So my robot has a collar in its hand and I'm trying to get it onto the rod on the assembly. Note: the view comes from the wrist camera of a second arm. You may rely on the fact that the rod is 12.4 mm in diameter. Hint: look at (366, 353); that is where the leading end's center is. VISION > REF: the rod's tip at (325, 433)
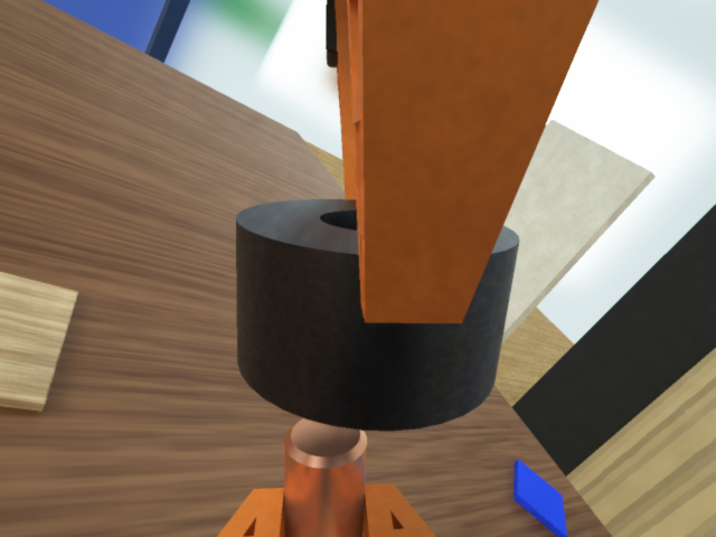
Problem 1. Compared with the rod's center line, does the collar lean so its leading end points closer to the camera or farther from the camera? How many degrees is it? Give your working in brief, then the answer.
If it were straight, the collar would be seen about 63° from end-on
It's seen about 63° from end-on
Its rear end leans 63 - 63 = 0°
=> 0°

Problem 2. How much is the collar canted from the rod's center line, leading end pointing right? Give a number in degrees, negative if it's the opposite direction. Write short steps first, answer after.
Leading end at (366, 353)
10 mm back along its center line: (371, 288)
If it were straight, that would be at (369, 288)
The difference has a component of 2.3 px right
At about 7.17 px/mm, that's 2.3 / 7.17 = 0.3 mm
Its rear end leans asin(0.3 / 10) = 2° that way, so its leading end points left
=> -2

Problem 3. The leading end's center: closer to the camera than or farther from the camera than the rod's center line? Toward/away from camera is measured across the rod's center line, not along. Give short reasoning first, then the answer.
Leading end at (366, 353), rod at (325, 433)
Gap along the axis ≈ 12.2 mm
Pushed straight on, it lands at (362, 426)
Its miss has a component of 8.3 px farther from the camera
Scale that way ≈ 4.1 px/mm
Offset = 8.3 / 4.1 = 2.0 mm
=> Farther

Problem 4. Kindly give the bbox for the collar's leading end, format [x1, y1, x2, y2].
[238, 306, 493, 432]

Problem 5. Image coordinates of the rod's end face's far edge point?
(327, 413)

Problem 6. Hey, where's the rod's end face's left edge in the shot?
(291, 432)

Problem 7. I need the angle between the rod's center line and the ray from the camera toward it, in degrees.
54°
